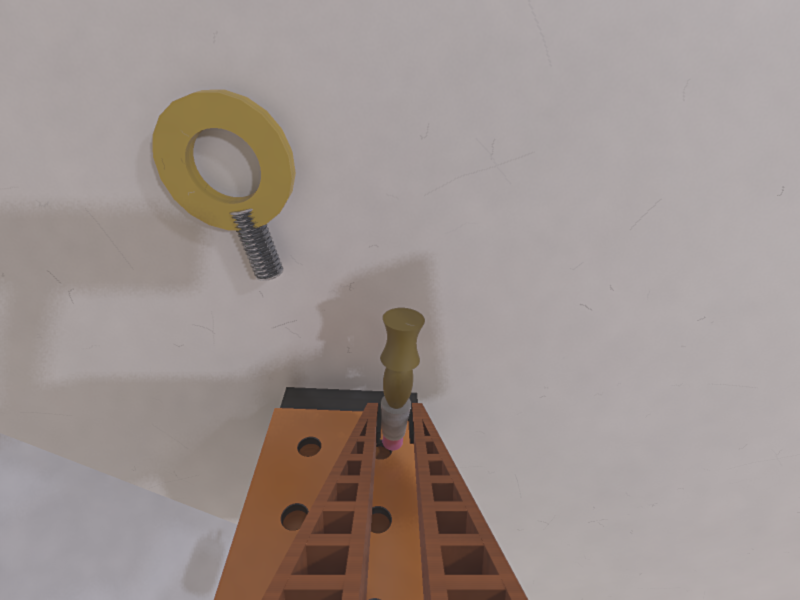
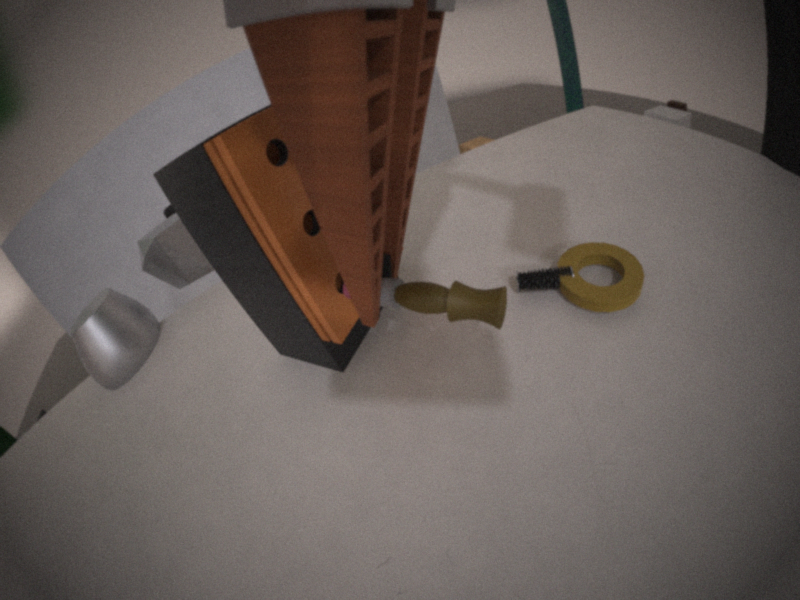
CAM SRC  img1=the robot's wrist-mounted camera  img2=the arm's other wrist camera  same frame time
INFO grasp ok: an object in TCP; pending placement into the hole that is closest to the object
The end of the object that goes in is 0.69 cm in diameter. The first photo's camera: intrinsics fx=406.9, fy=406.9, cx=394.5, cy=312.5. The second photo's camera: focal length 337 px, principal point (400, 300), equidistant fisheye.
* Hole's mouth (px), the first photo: (380, 449)
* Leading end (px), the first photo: (392, 442)
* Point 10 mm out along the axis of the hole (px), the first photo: (381, 430)
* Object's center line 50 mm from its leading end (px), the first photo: (403, 320)
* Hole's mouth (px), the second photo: (343, 282)
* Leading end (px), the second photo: (348, 287)
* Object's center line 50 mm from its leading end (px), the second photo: (500, 307)
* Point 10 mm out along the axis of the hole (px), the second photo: (366, 283)
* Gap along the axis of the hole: 5.8 mm
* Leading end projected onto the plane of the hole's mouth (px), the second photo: (335, 286)
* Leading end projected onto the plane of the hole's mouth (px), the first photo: (391, 453)
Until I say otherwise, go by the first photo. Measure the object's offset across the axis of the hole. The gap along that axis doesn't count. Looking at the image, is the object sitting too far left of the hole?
No
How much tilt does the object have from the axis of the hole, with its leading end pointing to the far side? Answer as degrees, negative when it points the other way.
-3
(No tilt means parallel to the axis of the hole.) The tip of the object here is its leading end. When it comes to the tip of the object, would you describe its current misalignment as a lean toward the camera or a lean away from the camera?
Toward
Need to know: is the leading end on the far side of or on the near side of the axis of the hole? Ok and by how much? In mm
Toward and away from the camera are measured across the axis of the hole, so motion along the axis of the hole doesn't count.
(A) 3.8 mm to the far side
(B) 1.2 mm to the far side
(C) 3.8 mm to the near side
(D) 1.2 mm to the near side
D
